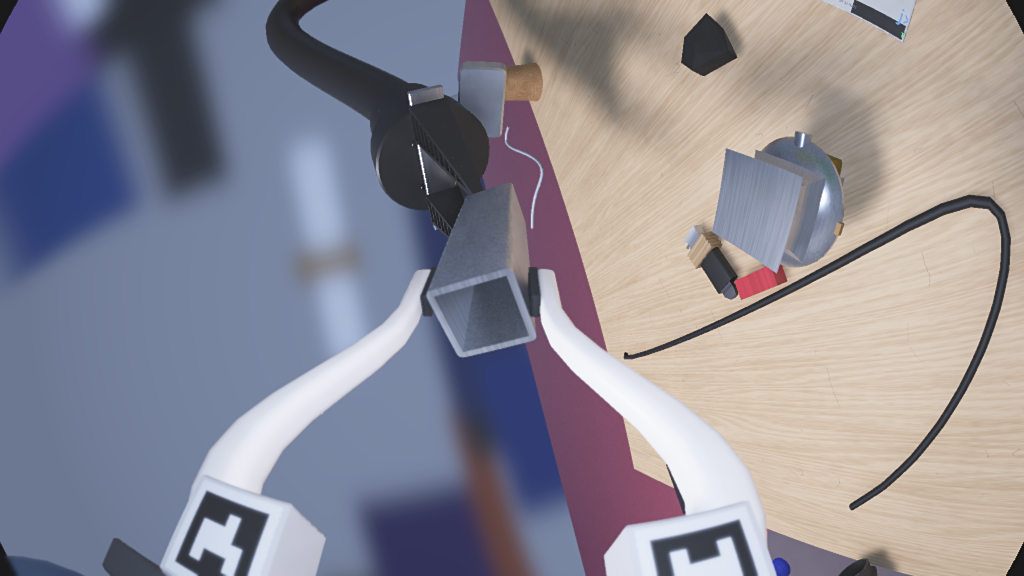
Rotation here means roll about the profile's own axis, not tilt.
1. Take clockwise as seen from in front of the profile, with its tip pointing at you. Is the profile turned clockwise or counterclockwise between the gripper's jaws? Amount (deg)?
Clockwise, 17.9°
